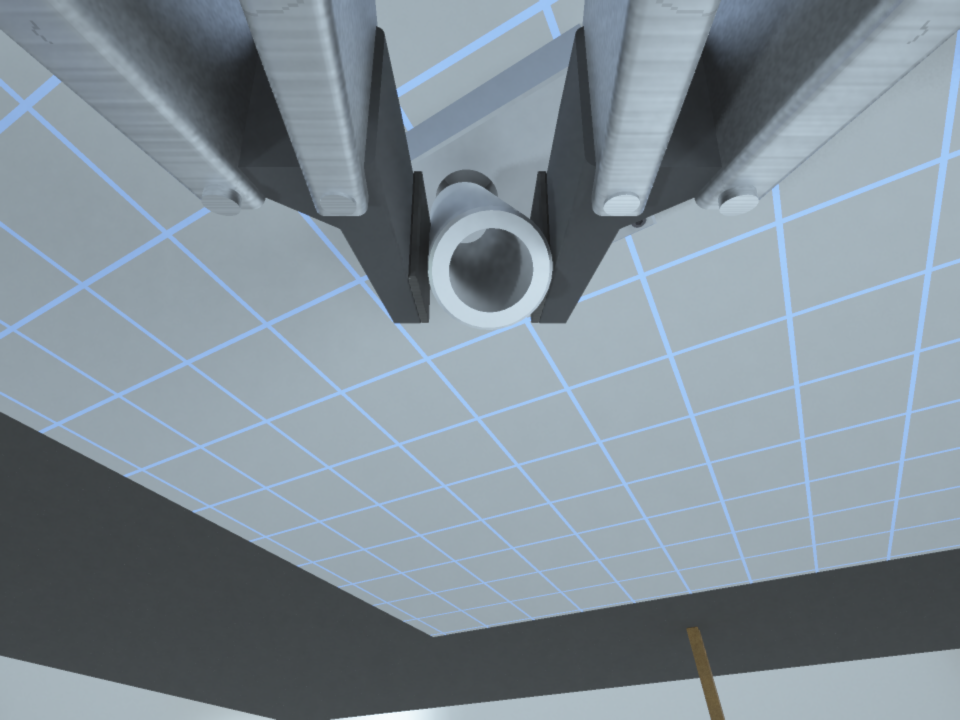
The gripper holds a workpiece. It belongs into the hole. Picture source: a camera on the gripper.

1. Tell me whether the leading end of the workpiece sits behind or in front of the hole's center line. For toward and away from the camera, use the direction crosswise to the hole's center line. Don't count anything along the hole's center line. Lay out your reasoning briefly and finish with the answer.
Tip at (465, 219), hole at (467, 200)
Gap along the axis ≈ 22.5 mm
Pushed straight in, it lands at (466, 185)
Its miss has a component of 14.7 px toward the viewer
Scale that way ≈ 2.77 px/mm
Offset = 14.7 / 2.77 = 5.3 mm
Answer: In front
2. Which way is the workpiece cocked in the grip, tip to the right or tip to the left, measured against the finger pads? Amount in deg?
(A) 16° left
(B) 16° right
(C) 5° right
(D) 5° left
D
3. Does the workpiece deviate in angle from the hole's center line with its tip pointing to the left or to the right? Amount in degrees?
Left, 4°
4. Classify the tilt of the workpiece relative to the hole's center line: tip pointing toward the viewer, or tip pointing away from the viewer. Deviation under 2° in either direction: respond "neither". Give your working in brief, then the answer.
Tip at (465, 219)
50 mm back along its center line: (479, 247)
If it were straight, that would be at (460, 327)
The difference has a component of 69.5 px toward the viewer
At about 3.61 px/mm, that's 69.5 / 3.61 = 19.3 mm
Its tail end leans asin(19.3 / 50) = 23° that way, so its tip points away from the viewer
Answer: Away
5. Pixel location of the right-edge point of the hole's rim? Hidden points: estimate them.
(498, 201)
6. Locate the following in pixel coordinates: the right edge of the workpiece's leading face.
(499, 220)
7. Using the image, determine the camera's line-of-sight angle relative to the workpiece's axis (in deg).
8°
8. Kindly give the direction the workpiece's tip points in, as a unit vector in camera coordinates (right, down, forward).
[-0.09, -0.38, 0.92]
